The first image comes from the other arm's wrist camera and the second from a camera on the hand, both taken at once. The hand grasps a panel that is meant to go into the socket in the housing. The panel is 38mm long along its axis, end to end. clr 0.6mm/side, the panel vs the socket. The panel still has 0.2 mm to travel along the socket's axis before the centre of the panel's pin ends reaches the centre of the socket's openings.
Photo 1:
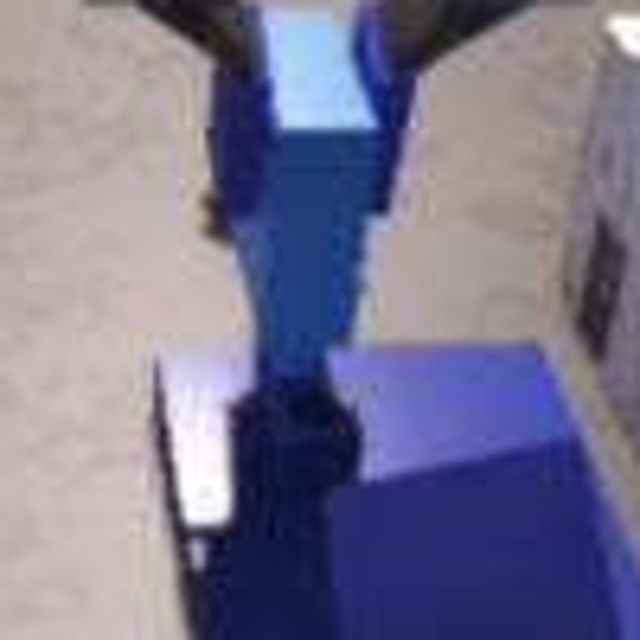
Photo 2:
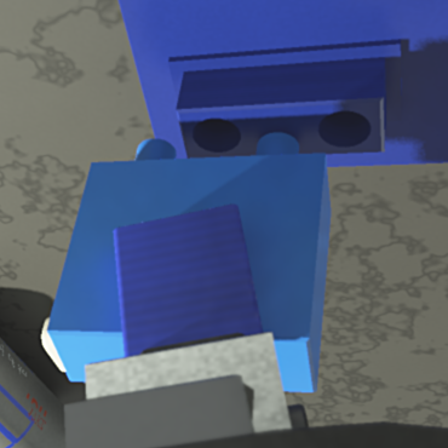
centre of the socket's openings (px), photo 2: (278, 132)
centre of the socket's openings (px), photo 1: (308, 371)
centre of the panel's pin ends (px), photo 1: (282, 333)
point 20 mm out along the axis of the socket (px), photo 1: (323, 236)
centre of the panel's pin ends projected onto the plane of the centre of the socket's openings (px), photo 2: (216, 146)
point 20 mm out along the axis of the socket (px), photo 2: (265, 240)
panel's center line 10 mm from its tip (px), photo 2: (207, 197)
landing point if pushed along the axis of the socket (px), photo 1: (282, 334)
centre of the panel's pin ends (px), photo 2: (216, 146)
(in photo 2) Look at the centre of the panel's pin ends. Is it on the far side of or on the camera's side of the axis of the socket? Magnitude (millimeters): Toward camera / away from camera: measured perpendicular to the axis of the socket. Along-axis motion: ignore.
4.2 mm to the far side
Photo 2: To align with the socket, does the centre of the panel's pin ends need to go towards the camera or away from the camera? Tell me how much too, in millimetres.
4.2 mm towards
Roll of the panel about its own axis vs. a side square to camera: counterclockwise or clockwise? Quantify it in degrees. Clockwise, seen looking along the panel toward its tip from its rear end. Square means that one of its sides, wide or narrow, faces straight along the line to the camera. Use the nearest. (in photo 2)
15° counterclockwise
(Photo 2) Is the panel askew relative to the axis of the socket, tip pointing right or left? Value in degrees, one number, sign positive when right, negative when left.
0
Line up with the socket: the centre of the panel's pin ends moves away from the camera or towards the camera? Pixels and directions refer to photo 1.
towards
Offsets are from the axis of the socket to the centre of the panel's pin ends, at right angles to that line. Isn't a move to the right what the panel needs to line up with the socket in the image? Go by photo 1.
Yes
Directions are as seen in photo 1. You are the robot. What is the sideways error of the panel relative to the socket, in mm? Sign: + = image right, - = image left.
-4.0 mm
